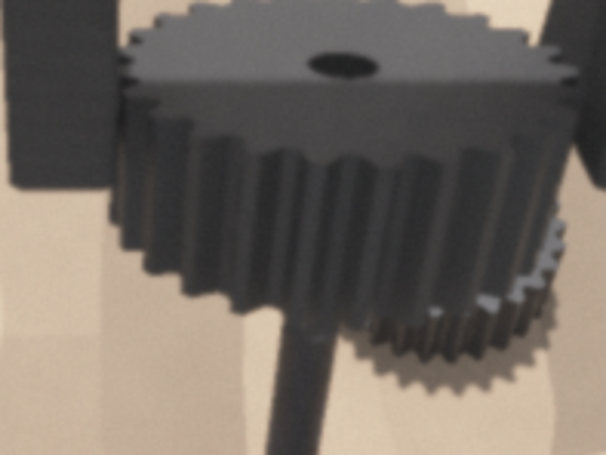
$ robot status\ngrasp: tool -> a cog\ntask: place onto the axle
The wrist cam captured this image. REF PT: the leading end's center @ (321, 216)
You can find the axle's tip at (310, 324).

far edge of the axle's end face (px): (313, 309)
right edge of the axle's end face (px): (340, 328)
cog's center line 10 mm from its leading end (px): (335, 122)
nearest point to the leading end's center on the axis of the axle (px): (327, 216)
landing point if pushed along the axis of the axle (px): (305, 324)
